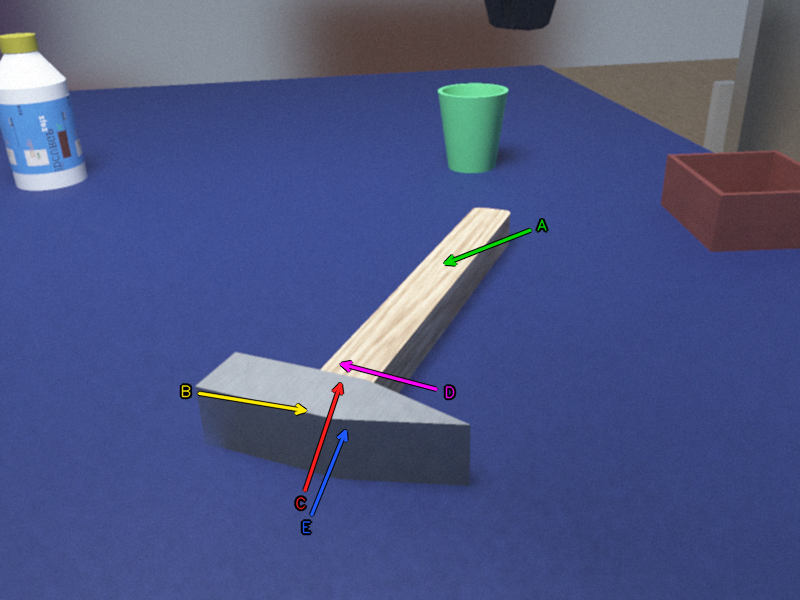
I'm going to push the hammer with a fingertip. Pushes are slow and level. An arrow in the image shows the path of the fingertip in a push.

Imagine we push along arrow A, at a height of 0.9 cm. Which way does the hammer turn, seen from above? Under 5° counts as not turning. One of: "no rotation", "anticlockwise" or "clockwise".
anticlockwise
